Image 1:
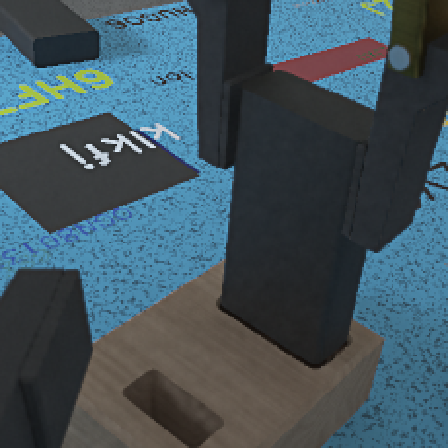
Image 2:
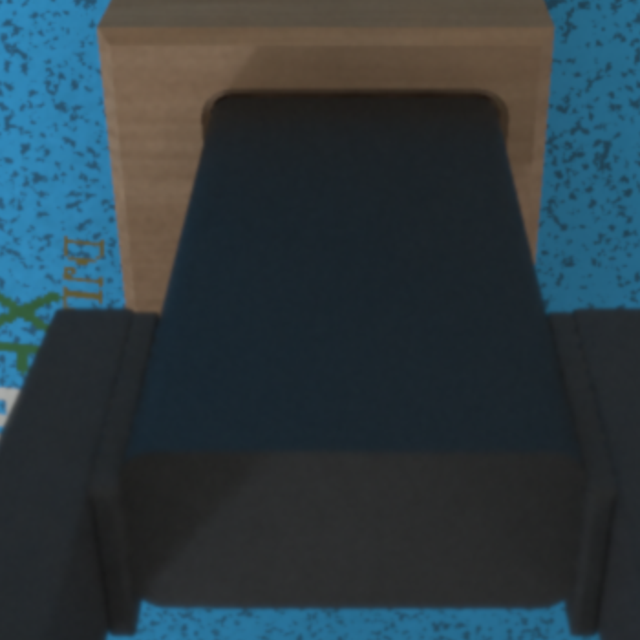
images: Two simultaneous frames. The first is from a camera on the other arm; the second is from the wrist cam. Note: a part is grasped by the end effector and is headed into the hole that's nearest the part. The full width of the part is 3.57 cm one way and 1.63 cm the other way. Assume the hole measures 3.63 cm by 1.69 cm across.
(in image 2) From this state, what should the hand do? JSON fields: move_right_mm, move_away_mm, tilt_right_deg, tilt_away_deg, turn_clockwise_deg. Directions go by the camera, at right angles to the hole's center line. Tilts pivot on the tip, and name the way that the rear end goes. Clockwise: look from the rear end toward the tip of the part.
{"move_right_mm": 0.1, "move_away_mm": 0.2, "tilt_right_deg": 0, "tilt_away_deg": 0, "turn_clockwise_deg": 0}
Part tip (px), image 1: [283, 319]
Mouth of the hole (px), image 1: [283, 320]
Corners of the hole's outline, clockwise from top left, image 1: [215, 303], [253, 277], [352, 338], [316, 369]
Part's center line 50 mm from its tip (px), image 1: [307, 168]
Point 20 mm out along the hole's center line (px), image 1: [292, 265]
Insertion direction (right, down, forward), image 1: [-0.12, 0.82, 0.57]
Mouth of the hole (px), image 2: [355, 158]
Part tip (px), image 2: [354, 157]
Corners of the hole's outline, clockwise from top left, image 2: [207, 96], [502, 96], [494, 217], [215, 217]
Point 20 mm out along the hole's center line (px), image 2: [355, 235]
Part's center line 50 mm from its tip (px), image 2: [353, 397]
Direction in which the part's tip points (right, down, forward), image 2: [0.00, -0.49, 0.87]
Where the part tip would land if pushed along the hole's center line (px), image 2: [354, 157]
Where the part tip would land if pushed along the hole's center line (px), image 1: [283, 320]
